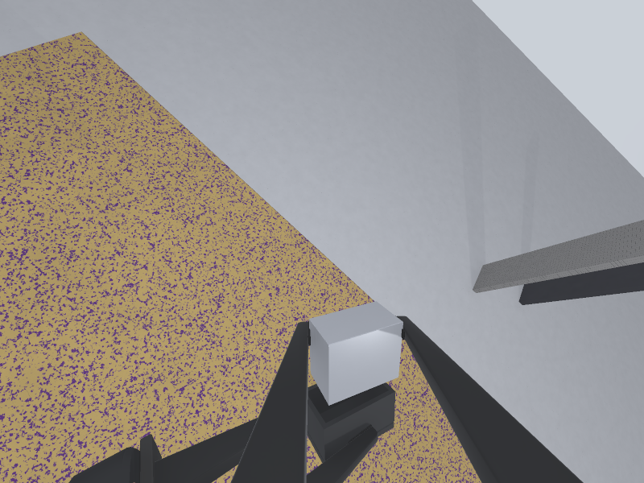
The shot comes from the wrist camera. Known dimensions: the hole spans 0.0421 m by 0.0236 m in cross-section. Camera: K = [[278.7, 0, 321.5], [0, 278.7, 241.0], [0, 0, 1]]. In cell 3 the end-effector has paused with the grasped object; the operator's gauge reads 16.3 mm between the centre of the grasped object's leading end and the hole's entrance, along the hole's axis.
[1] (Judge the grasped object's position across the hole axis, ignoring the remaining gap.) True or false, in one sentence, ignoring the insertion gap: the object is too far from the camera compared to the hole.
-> False, it is not too far from the camera.
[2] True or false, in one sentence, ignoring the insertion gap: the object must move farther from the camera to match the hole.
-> True, it must move farther from the camera.
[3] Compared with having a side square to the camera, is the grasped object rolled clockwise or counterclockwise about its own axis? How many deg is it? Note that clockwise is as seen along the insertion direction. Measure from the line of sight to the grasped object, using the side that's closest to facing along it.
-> Counterclockwise, 32 degrees
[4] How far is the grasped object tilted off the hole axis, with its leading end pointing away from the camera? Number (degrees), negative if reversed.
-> +2
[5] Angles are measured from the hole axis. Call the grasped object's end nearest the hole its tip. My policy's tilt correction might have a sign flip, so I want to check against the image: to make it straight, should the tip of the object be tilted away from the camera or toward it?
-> The tip should be tilted toward the camera.
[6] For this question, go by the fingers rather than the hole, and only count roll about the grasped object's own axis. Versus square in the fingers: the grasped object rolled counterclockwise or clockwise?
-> Counterclockwise
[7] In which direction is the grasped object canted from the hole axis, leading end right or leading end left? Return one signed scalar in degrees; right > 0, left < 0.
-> -1
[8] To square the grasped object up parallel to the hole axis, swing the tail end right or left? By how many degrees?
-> Left, 1 degree
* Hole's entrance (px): (347, 391)
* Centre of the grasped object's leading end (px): (354, 375)
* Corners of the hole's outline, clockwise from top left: (305, 392), (364, 366), (388, 390), (325, 423)
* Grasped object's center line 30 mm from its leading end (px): (355, 327)
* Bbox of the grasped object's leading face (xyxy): [310, 351, 398, 406]
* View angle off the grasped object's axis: 47 degrees
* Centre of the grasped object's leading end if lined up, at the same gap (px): (346, 367)
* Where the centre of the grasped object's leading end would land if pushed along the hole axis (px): (354, 400)
